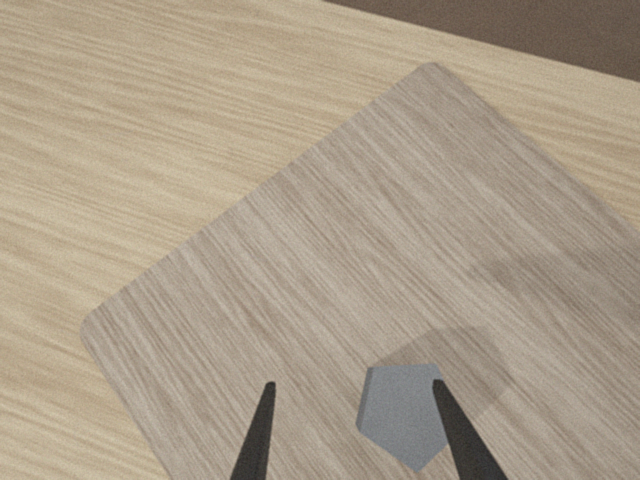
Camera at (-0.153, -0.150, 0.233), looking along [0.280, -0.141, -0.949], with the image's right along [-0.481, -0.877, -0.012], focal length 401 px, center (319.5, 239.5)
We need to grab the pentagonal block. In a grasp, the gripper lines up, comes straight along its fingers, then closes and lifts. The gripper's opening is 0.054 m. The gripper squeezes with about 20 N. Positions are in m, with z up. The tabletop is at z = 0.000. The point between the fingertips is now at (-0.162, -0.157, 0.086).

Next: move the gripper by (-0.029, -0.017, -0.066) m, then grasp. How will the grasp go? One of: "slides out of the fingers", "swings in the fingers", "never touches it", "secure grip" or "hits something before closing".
secure grip
